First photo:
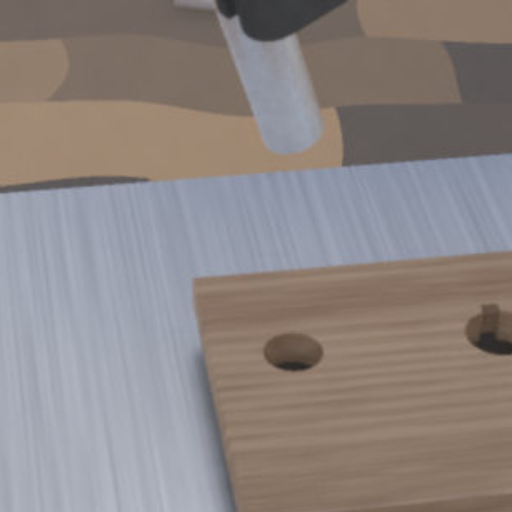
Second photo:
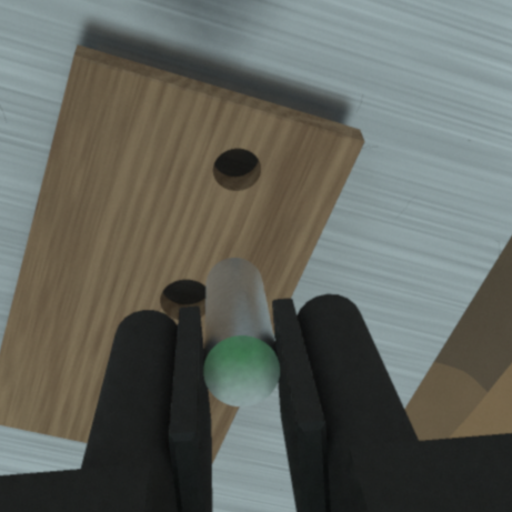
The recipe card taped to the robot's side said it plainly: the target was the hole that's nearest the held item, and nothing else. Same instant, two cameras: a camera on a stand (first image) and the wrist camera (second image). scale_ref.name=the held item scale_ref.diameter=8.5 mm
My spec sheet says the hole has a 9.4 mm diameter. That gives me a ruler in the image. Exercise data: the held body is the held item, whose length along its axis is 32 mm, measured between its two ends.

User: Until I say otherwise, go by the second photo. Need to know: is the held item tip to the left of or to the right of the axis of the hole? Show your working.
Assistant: Tip at [234, 284], hole at [237, 169]
Gap along the axis ≈ 40.1 mm
Pushed straight in, it lands at [224, 159]
Its miss has a component of 11.4 px to the left
Scale that way ≈ 5.22 px/mm
Offset = 11.4 / 5.22 = 2.2 mm
=> Left
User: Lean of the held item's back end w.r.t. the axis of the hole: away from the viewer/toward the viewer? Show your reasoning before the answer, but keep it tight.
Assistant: If it were straight, the held item would be seen about 37° from end-on
It's seen about 17° from end-on
Its back end leans 37 - 17 = 20° toward the viewer, so its tip points away from the viewer
=> Toward
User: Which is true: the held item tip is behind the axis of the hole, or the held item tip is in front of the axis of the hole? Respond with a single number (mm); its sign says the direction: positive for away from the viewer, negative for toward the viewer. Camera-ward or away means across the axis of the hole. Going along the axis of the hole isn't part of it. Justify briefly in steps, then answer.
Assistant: The second photo: tip at [234, 284], hole at [237, 169]
The first photo: tip at [293, 131], hole at [293, 352]
Let g be the gap along the axis, d the offset away from the second photo's camera, and s the offset to the right in the second photo
s ≈ -2.2 mm
In the second photo it looks 17.0 mm out along the axis: 0.48 g + 0.88 d + 0.01 s = 17.0
In the first photo it looks 29.2 mm out along the axis: 0.78 g + 0.36 d + 0.52 s = 29.2
Solving: g = 40.1 mm, d = -2.5 mm
=> -2.5
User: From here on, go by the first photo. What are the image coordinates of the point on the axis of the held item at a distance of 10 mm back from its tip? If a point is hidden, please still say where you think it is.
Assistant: [273, 73]
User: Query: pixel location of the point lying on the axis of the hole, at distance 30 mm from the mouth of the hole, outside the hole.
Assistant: [298, 183]
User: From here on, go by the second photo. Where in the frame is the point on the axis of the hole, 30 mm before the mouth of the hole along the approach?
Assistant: [246, 258]
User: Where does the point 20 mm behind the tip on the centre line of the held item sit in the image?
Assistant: [238, 331]
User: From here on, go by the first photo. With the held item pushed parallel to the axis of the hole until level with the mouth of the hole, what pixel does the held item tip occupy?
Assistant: [287, 365]
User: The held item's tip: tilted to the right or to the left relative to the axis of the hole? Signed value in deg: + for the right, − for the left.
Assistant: 16
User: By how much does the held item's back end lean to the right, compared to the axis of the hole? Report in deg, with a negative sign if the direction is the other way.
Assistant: -16
